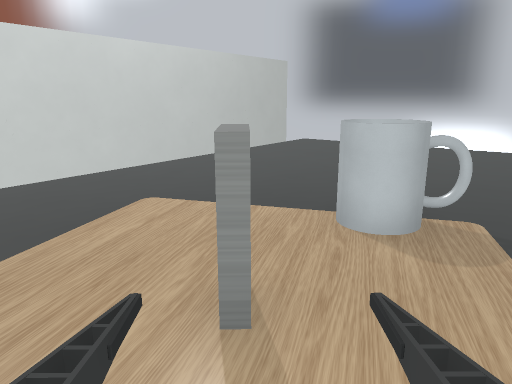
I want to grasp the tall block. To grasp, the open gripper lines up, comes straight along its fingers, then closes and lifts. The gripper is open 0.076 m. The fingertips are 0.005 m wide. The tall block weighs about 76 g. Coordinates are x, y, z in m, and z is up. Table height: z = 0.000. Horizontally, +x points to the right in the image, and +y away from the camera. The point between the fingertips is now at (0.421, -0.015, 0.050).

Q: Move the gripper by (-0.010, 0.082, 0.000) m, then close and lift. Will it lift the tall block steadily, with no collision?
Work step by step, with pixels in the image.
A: Open fingertips: (168, 221) and (307, 221)
Their height above the table: 0.050 m
Way in: clear.
The fingers overlap it by 0.025 m from their tips.
Width at the pads: 0.016 m
Once gripped, the pads press on it head-on.
Weight: about 76 g
Center of mass: (235, 220)
The pads can hold that.
Answer: Yes.
